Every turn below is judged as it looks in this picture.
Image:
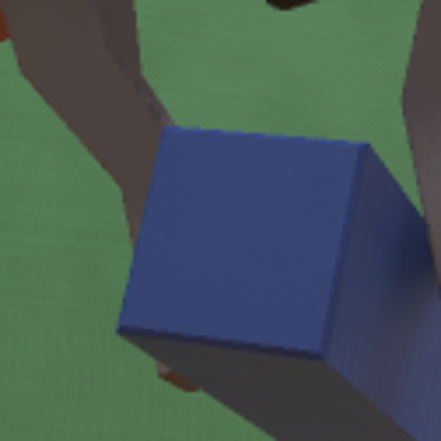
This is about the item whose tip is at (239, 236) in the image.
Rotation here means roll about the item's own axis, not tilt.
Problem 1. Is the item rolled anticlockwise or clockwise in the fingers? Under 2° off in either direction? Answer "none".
Clockwise
